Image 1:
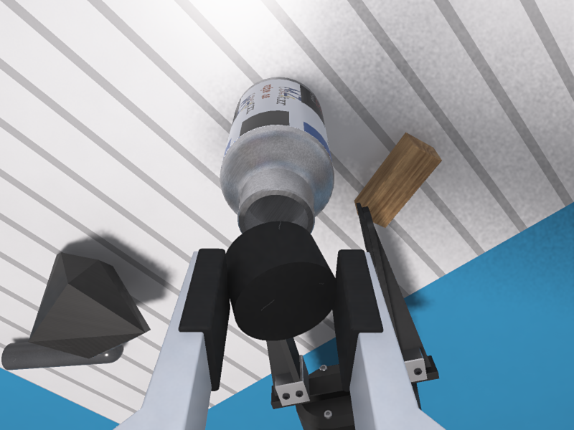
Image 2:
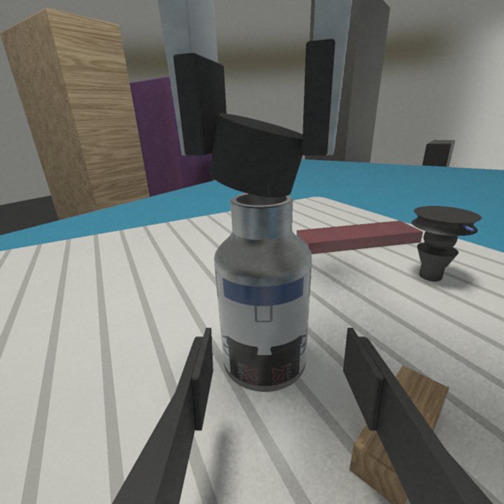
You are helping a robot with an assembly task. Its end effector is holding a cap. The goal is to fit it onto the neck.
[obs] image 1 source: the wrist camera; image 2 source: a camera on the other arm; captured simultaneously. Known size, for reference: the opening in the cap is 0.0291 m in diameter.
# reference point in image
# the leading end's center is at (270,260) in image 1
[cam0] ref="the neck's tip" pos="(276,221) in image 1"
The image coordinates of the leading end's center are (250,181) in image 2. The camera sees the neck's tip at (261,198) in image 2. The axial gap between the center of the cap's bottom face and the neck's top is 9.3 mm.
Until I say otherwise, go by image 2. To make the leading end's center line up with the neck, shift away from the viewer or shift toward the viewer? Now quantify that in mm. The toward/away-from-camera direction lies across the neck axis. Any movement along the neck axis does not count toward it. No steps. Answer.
Away, 8.9 mm
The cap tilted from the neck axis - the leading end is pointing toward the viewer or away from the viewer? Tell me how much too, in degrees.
Away, 5°
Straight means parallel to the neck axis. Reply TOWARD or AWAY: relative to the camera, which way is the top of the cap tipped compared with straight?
TOWARD
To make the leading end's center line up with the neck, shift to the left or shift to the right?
Right
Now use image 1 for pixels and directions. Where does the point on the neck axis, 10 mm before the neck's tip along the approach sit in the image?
(275,239)
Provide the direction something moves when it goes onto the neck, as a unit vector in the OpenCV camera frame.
[-0.01, -0.57, 0.82]
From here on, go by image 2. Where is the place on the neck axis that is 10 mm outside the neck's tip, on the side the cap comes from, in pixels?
(261,175)
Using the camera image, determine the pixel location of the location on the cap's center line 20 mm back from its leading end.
(263,128)
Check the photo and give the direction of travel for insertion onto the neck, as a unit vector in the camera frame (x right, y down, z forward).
[0.03, 0.91, 0.41]
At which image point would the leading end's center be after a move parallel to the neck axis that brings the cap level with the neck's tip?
(251,204)
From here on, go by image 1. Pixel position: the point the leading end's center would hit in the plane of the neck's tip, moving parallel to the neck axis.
(271,243)
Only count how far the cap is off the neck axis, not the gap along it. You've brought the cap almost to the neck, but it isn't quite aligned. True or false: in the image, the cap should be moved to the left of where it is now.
False
